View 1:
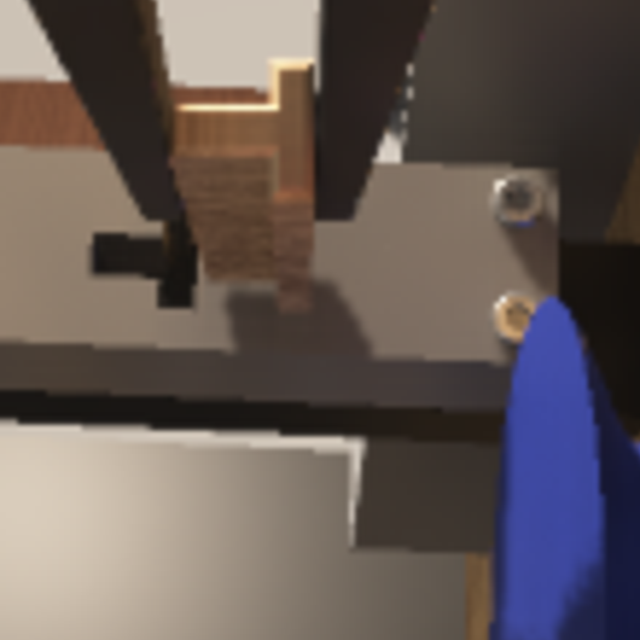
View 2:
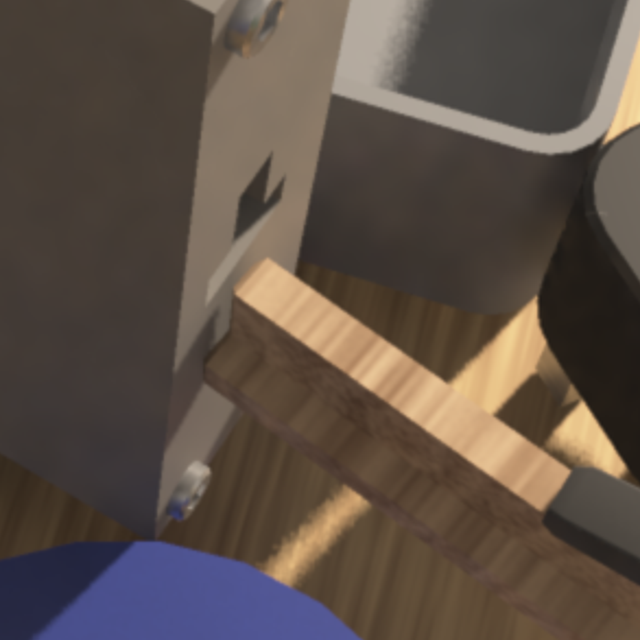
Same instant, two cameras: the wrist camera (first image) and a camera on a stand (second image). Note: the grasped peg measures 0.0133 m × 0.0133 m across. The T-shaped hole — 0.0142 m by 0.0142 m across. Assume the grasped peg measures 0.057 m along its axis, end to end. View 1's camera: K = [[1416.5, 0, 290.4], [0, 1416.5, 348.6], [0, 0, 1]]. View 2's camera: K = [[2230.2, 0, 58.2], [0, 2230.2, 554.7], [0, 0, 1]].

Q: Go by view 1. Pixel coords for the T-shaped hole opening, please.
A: (144, 256)
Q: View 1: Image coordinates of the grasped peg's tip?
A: (259, 263)
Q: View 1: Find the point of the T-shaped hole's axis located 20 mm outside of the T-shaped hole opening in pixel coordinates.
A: (127, 200)
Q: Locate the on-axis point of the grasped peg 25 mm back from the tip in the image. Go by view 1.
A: (253, 216)
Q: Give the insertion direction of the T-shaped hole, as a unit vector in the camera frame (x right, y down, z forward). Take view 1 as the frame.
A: [0.00, 0.27, 0.96]
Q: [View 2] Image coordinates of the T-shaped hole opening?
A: (249, 214)
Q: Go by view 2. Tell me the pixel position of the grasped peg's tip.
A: (240, 302)
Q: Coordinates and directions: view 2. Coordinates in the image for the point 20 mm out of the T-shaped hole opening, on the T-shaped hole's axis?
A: (435, 316)
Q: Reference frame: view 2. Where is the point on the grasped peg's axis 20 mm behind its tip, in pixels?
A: (401, 417)
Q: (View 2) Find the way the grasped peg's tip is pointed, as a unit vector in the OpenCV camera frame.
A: [-0.77, -0.59, 0.24]
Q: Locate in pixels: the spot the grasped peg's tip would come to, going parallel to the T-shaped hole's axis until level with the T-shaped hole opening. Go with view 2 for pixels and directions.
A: (233, 298)
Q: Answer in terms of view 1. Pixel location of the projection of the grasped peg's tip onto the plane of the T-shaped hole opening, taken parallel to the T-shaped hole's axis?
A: (259, 265)
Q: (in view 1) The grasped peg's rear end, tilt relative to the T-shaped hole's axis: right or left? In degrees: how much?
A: 1.5 deg left
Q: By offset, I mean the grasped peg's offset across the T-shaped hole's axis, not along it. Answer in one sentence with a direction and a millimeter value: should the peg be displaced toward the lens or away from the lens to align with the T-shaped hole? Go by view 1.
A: It should be displaced 4.1 mm away from the lens.
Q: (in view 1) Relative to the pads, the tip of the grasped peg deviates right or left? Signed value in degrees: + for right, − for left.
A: 0.3
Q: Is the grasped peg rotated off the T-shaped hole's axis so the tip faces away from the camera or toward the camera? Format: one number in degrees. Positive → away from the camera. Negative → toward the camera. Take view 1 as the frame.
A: 6.5
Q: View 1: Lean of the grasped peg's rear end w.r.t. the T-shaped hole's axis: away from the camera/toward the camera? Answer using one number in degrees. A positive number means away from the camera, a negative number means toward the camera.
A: -6.5
